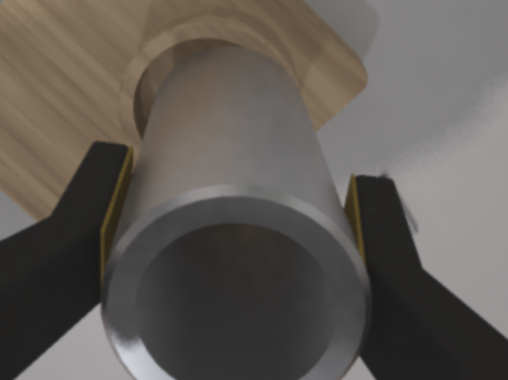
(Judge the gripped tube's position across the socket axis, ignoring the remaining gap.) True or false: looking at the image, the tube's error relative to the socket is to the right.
True
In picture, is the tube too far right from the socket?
Yes
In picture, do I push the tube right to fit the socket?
No
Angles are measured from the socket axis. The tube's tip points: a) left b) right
a
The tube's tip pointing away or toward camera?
away
